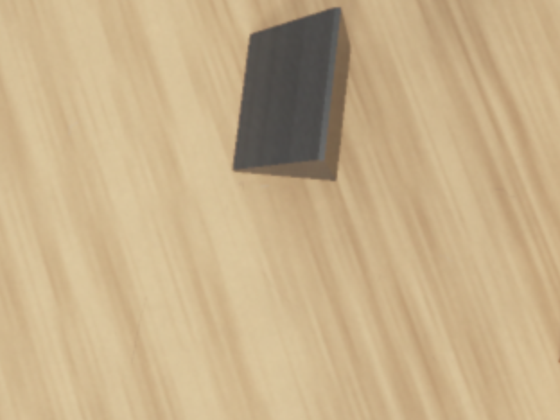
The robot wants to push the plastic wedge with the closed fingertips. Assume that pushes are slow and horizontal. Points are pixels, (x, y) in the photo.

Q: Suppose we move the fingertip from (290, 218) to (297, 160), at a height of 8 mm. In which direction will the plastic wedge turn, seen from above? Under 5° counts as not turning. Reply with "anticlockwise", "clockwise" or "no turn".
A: no turn
